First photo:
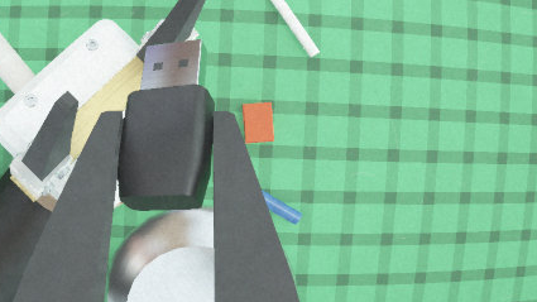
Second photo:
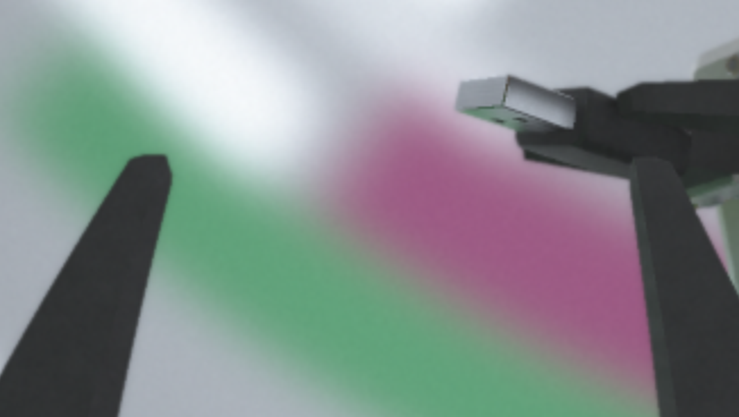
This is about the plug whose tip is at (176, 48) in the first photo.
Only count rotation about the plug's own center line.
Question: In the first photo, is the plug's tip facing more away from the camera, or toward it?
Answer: away
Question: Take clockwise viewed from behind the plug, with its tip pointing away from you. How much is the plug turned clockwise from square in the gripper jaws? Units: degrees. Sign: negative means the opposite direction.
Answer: -17
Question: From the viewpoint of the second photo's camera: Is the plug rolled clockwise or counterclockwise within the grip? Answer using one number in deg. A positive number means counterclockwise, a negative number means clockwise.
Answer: -17
